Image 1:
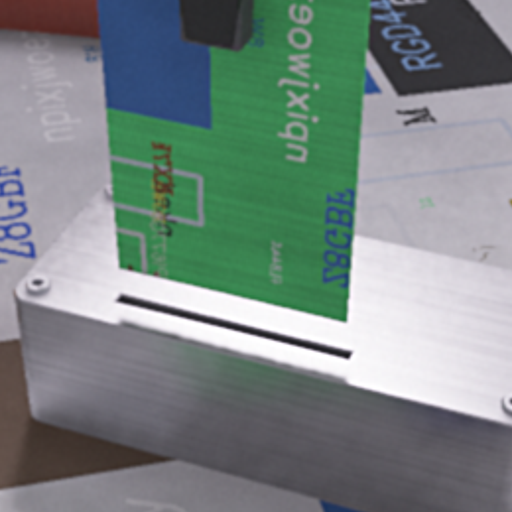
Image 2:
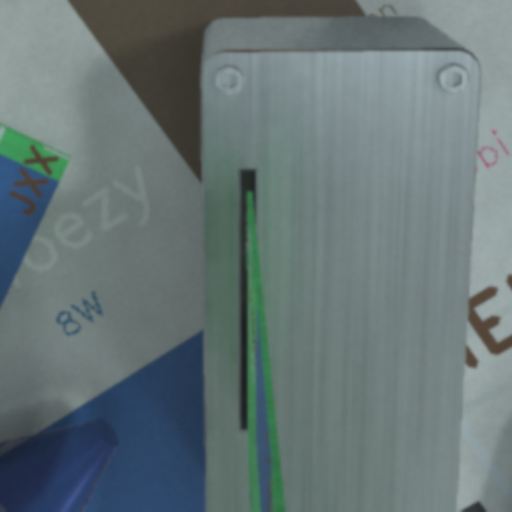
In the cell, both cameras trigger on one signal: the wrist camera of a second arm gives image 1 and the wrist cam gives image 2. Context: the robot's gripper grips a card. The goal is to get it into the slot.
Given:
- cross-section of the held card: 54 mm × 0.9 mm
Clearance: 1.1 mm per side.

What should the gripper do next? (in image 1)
It's lined up and straight, so guide it straight in.
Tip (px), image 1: (230, 295)
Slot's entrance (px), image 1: (231, 325)
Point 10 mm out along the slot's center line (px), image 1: (230, 290)
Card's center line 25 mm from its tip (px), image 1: (230, 201)
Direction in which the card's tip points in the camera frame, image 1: [-0.02, 0.77, 0.64]
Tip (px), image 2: (249, 326)
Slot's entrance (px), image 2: (248, 305)
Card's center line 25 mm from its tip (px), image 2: (254, 400)
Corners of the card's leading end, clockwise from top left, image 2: (247, 198), (252, 198), (251, 445), (247, 445)
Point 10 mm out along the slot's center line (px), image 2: (249, 330)
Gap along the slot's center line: 9 mm
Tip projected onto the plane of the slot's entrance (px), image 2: (248, 305)
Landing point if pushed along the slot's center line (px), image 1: (231, 325)
